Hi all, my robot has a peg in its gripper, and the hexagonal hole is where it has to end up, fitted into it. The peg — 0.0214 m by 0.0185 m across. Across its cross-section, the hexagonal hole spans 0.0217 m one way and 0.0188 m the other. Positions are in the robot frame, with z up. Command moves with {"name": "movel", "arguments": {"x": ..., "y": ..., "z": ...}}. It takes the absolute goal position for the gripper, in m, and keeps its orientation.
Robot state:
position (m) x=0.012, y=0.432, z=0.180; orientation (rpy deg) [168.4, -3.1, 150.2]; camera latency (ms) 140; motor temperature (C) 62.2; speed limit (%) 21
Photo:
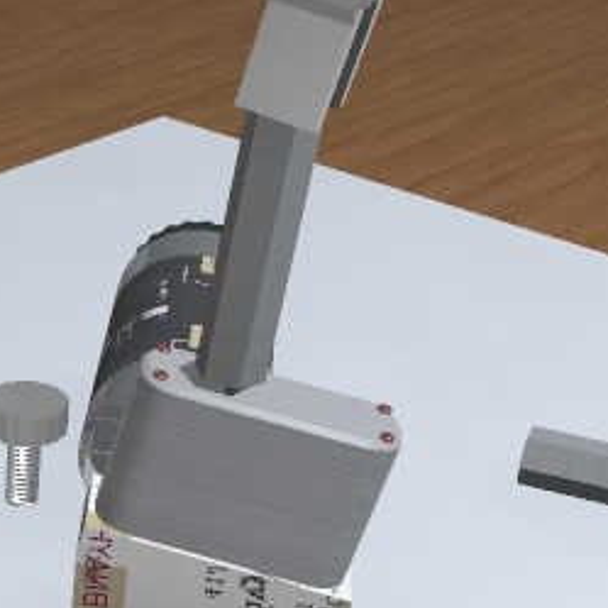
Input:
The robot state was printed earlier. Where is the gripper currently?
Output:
x=0.012, y=0.432, z=0.180
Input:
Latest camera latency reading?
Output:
140 ms
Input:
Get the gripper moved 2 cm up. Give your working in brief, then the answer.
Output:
Now at x=0.012, y=0.432, z=0.180
Move by x=0.000, y=0.000, z=0.020
x: 0.012 + 0.000 = 0.012
y: 0.432 + 0.000 = 0.432
z: 0.180 + 0.020 = 0.200
Answer: {"name": "movel", "arguments": {"x": 0.012, "y": 0.432, "z": 0.200}}
